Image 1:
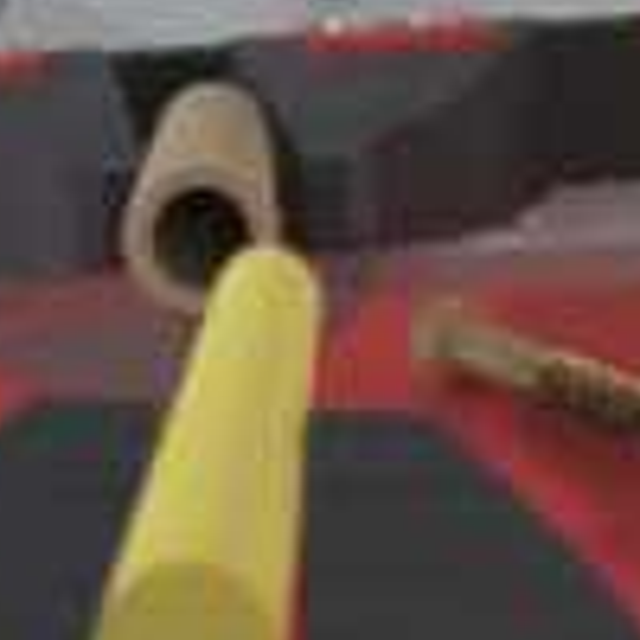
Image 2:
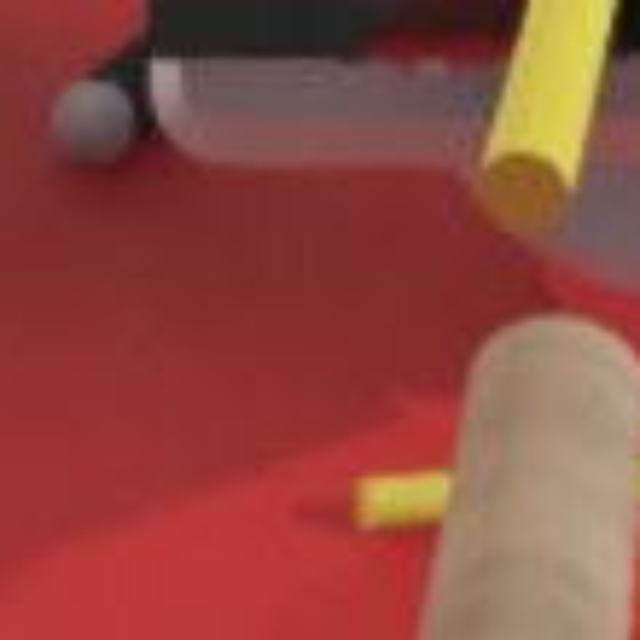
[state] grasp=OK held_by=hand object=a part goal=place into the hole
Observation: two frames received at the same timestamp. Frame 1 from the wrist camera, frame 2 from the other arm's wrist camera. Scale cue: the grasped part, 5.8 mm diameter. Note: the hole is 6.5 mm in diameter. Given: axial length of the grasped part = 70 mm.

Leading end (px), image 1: (268,301)
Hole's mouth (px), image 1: (201,239)
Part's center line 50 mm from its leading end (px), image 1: (221,509)
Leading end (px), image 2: (523,191)
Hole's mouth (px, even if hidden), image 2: (559,388)
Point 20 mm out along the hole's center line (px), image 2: (588,183)
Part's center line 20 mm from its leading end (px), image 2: (565,31)
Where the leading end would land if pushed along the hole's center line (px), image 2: (486,396)
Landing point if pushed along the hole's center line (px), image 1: (265,251)
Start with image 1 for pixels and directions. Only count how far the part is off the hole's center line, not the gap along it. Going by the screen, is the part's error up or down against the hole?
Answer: The error is down on the screen.
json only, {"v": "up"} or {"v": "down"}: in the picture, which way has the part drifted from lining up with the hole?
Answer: {"v": "down"}
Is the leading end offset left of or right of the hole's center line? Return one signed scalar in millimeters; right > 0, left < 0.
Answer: 4.1
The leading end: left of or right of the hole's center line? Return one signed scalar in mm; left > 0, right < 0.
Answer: -4.1
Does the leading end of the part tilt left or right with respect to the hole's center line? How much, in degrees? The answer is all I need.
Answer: Right, 2 degrees
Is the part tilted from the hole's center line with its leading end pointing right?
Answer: Yes
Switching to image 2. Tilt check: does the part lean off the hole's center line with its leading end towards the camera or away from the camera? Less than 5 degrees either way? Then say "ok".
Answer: ok
